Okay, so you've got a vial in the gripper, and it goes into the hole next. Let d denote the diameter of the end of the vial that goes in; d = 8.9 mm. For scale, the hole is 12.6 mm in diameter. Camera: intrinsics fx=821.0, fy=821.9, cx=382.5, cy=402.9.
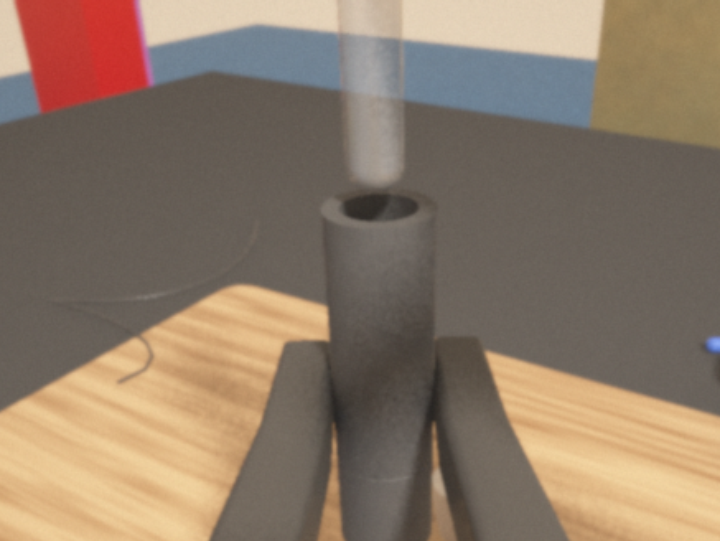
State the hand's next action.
It's lined up and straight, so guide it straight in.
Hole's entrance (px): [378, 207]
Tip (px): [375, 191]
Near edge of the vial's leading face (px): [375, 195]
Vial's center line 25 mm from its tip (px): [369, 12]
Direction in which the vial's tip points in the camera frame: [0.03, 0.84, 0.54]
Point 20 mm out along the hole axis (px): [375, 71]
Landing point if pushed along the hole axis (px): [376, 208]
